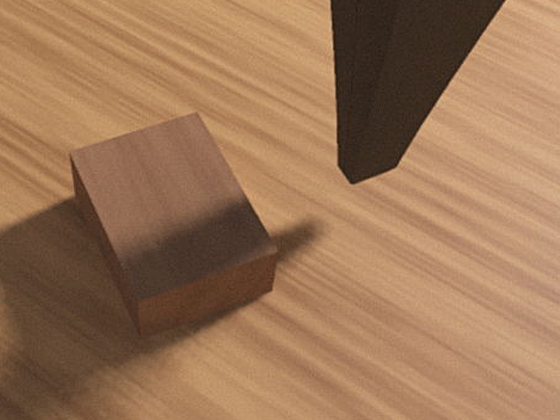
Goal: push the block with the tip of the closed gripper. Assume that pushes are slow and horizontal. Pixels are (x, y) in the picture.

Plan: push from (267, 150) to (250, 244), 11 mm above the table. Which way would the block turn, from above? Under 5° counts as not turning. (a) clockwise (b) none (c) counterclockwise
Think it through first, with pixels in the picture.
In the picture, it goes mostly down.
The center of mass is at (170, 221). Projected to the push's height, it's at (170, 215).
The push's line passes right of the center of mass.
Pushing down, right of the center of mass, turns it clockwise.
Answer: a
